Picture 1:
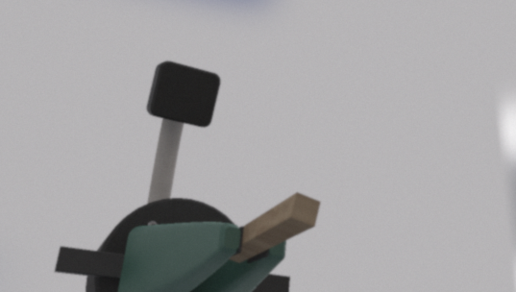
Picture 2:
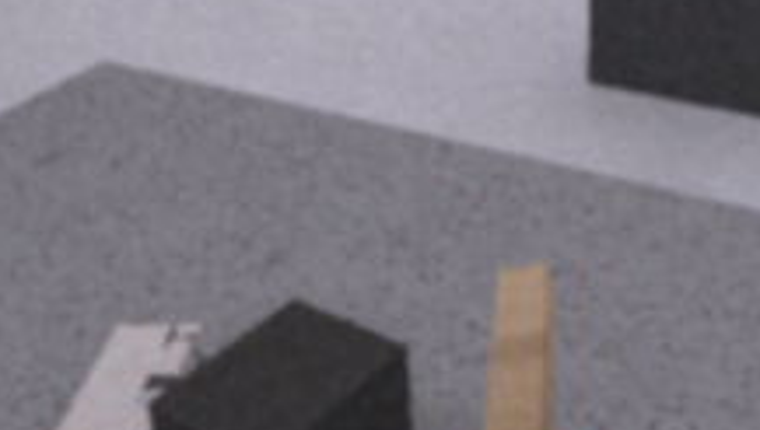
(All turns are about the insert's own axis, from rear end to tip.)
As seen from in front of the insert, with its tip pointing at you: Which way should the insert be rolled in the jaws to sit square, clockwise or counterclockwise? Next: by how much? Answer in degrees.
Counterclockwise, 11°
